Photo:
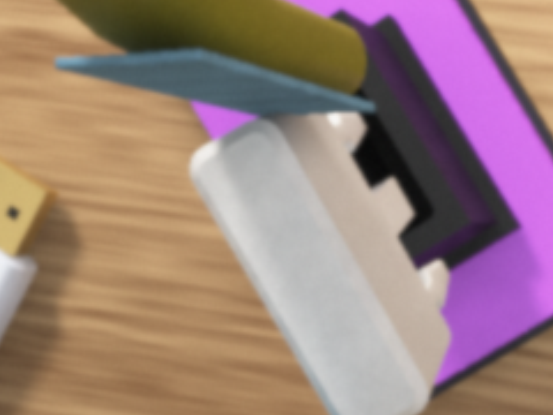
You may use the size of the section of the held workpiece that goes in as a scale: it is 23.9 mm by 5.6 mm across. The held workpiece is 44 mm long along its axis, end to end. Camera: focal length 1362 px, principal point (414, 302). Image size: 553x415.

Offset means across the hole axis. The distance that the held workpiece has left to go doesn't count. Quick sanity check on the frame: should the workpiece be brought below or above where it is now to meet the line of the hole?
Above
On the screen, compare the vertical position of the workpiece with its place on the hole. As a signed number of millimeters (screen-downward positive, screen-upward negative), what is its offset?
+8 mm
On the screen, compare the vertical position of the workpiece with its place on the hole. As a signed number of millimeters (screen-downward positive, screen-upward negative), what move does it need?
-8 mm
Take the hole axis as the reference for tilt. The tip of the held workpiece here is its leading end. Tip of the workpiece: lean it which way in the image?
Right
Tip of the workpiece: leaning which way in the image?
Left
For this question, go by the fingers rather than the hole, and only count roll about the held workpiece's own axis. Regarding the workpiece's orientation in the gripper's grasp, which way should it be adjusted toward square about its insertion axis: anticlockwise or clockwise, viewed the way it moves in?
Clockwise
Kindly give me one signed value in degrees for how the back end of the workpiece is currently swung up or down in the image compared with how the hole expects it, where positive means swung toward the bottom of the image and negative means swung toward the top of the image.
+8.9°
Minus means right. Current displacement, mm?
-5 mm
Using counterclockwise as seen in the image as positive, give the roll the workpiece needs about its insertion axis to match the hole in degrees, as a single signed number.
3.3
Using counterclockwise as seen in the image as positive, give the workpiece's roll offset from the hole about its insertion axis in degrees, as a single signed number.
-3.3
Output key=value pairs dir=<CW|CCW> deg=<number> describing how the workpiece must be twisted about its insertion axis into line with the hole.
dir=CCW deg=3.3
